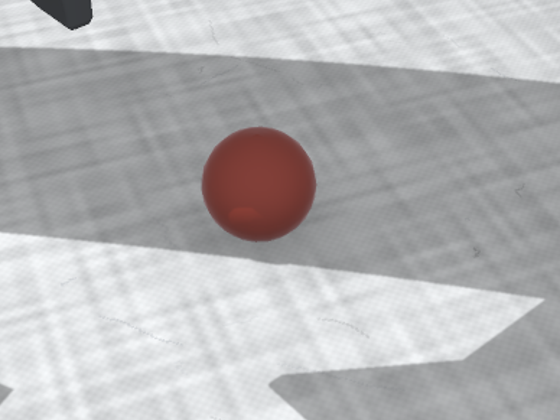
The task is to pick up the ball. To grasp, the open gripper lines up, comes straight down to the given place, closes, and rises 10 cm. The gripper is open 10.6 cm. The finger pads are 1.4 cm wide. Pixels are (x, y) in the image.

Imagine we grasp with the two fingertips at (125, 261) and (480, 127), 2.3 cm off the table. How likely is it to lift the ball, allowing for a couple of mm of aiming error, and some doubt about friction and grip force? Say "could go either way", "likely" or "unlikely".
unlikely
